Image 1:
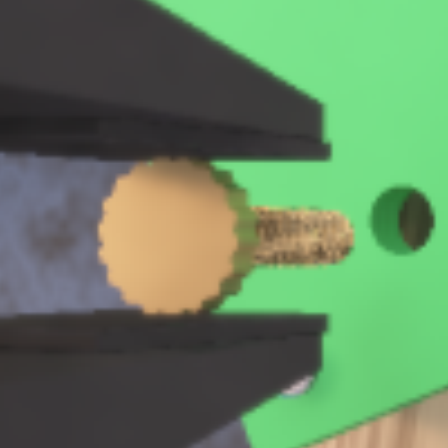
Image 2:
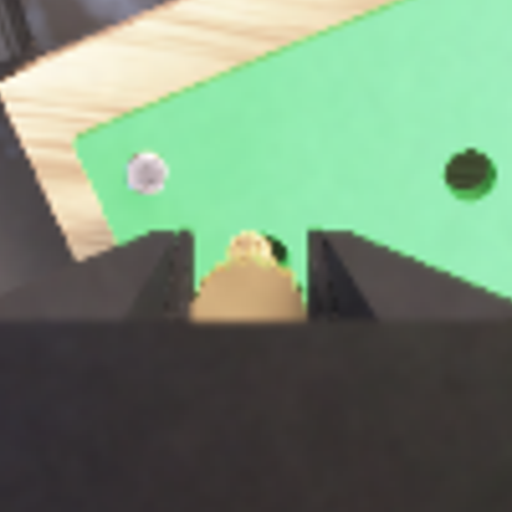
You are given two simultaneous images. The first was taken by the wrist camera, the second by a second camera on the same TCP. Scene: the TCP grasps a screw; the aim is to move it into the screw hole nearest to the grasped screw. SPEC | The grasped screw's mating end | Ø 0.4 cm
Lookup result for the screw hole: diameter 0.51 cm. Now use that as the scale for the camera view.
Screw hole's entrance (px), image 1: (401, 220)
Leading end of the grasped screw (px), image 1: (330, 237)
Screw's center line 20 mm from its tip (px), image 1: (184, 236)
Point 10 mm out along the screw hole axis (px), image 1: (341, 218)
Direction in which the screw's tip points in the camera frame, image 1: [0.34, -0.01, 0.94]
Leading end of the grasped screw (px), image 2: (249, 252)
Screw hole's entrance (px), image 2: (263, 259)
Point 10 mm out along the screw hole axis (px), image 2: (263, 287)
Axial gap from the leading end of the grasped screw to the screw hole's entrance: 6.8 mm
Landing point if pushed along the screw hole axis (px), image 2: (249, 235)
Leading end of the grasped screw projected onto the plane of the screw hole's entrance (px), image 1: (371, 237)
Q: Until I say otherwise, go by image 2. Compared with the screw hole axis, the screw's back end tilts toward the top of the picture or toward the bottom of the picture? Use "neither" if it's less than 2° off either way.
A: neither
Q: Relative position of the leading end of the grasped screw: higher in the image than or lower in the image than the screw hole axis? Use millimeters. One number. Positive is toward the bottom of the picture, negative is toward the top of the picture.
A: -2.4
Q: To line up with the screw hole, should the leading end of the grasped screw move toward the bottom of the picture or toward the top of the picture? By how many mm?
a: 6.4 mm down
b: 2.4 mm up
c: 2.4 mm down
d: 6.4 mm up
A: c
